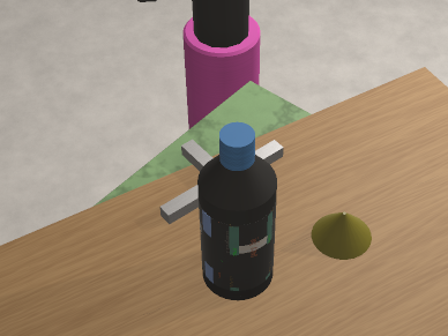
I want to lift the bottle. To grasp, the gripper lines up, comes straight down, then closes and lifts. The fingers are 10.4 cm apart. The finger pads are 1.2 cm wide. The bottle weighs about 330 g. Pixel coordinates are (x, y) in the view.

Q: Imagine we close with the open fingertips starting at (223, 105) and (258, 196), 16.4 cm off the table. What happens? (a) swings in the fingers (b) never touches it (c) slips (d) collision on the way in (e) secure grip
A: e
